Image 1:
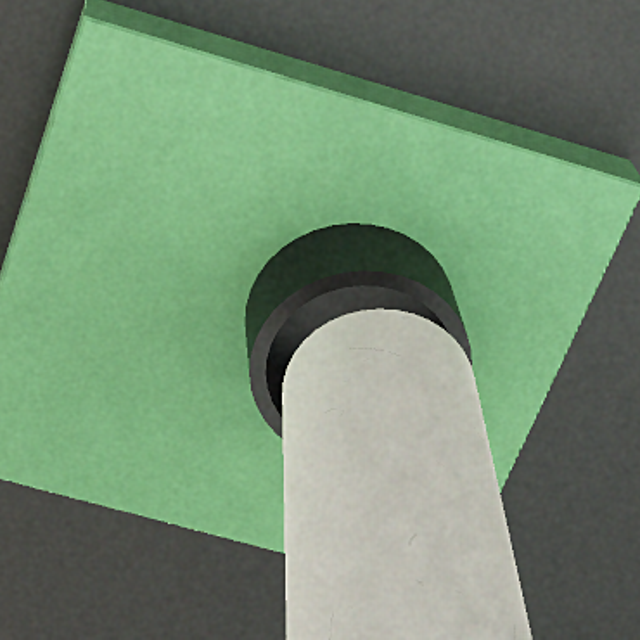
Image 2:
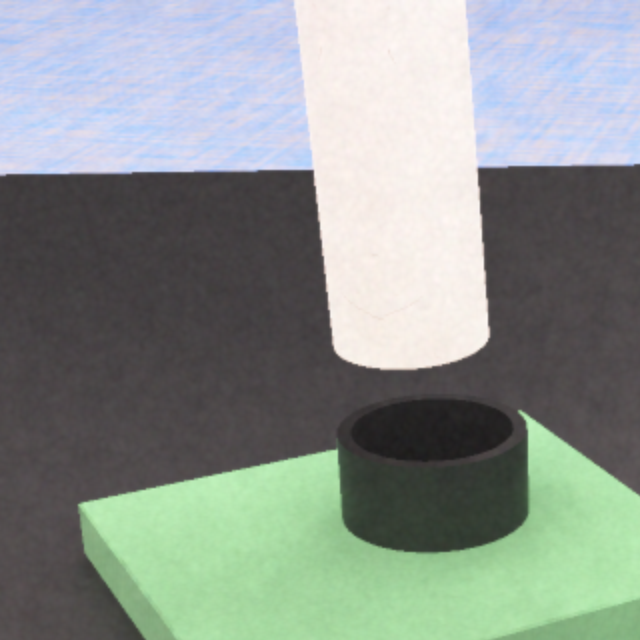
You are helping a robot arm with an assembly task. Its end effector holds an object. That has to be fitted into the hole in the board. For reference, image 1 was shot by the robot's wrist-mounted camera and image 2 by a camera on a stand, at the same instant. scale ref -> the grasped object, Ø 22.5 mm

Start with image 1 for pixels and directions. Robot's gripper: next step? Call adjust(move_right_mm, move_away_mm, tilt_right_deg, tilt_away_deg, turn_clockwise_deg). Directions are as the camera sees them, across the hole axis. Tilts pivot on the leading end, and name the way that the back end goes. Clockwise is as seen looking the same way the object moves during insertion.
adjust(-1.5, 4.1, 3, 1, 0)
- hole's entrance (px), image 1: (360, 370)
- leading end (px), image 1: (378, 393)
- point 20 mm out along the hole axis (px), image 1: (378, 459)
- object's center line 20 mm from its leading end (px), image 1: (390, 492)
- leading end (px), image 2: (411, 338)
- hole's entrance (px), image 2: (432, 428)
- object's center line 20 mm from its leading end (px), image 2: (399, 206)
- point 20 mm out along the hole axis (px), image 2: (426, 299)
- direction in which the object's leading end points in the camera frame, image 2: [0.02, 0.89, 0.45]
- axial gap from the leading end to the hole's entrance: 13 mm
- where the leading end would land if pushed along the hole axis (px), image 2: (415, 420)
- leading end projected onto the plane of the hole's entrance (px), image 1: (366, 339)
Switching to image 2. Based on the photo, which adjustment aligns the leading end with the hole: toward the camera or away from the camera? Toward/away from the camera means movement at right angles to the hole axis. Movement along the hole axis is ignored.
toward
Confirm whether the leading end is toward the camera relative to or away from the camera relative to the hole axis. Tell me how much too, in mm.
4 mm away
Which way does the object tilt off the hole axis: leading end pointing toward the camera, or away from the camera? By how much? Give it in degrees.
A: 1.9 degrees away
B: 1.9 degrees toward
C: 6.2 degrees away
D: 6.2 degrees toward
A
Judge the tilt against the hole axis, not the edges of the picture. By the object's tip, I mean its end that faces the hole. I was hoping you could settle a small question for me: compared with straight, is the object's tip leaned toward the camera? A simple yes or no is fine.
No
